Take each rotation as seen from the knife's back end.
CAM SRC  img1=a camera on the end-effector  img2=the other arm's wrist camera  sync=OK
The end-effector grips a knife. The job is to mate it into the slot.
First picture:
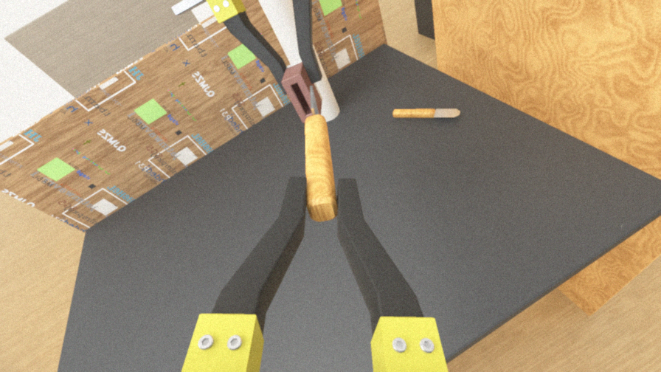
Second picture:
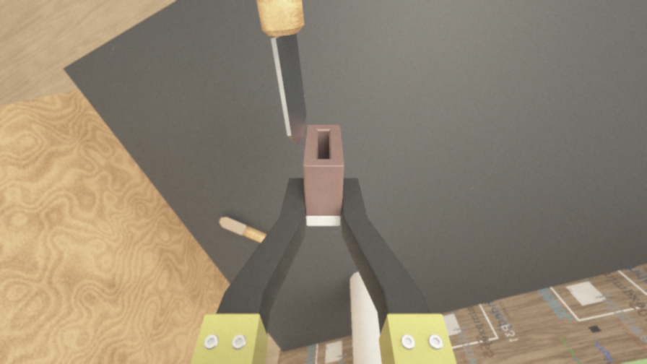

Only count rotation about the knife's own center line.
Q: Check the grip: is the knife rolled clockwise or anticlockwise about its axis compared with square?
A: Anticlockwise

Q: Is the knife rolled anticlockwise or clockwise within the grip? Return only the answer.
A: Anticlockwise
